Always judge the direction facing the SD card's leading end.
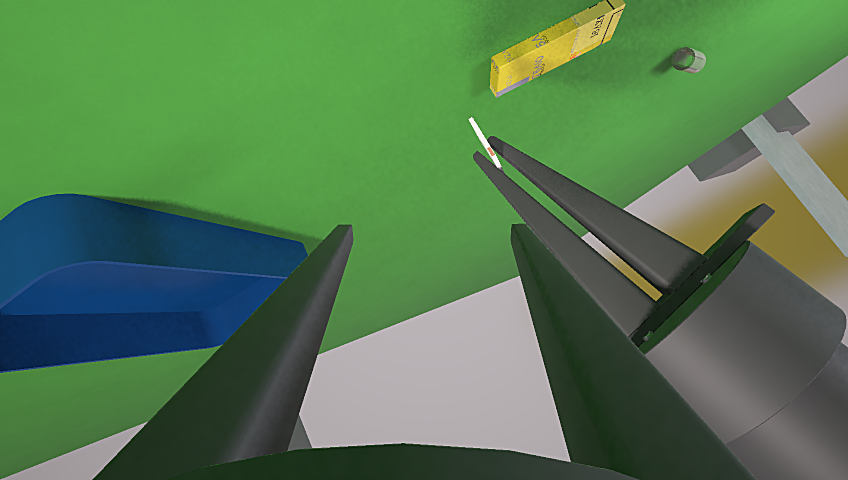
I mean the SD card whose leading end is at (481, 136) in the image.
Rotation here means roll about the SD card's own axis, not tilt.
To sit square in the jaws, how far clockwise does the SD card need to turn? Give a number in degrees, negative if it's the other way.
-16.7
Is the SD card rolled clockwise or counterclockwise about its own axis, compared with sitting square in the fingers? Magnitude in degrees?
16.7° clockwise
